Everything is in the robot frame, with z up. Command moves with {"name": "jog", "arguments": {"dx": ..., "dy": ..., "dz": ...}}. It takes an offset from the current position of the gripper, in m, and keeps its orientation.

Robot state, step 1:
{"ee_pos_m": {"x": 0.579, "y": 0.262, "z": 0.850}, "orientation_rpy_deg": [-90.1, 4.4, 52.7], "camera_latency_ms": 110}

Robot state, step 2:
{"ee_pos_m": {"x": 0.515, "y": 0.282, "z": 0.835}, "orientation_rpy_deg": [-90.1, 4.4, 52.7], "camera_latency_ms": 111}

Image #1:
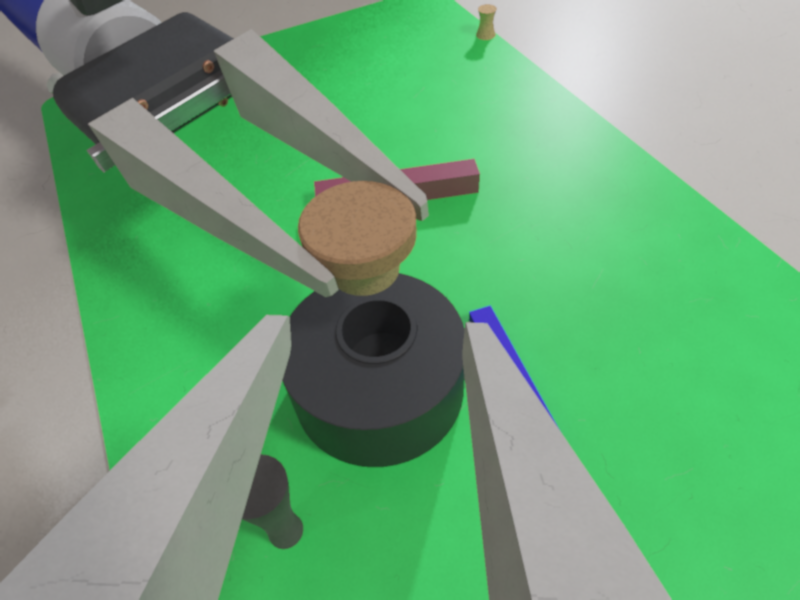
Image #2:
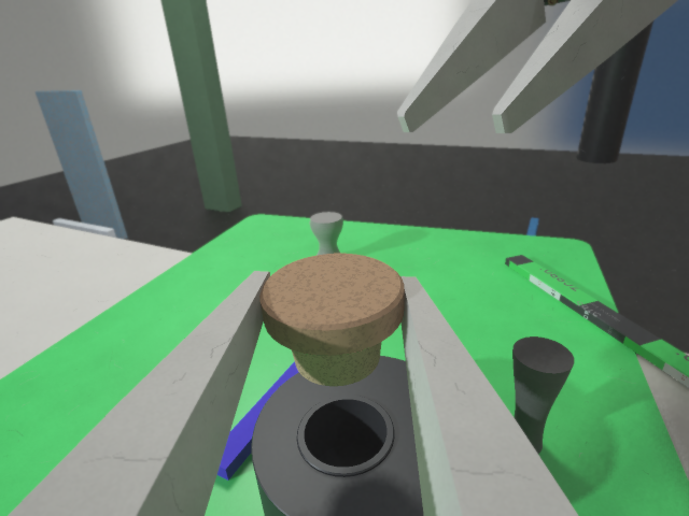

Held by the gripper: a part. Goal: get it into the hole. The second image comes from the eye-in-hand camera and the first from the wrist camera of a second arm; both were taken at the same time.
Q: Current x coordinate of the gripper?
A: 0.515
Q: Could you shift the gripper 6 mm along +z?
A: {"name": "jog", "arguments": {"dx": 0.000, "dy": 0.000, "dz": 0.006}}
